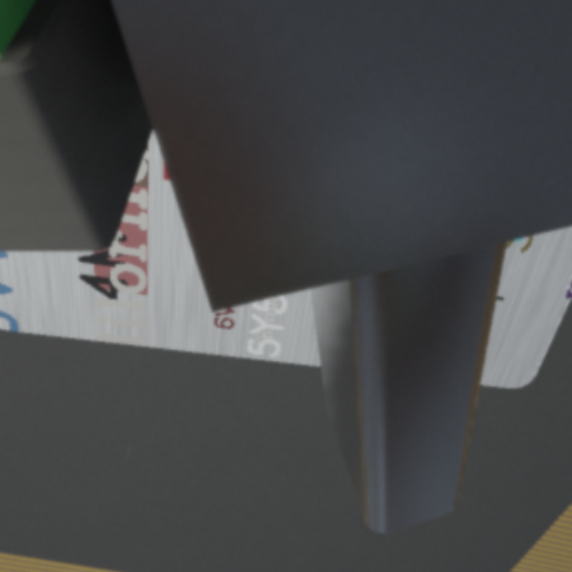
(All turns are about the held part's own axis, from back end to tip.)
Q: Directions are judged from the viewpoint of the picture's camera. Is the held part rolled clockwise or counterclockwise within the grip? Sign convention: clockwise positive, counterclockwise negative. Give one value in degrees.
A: -18.5
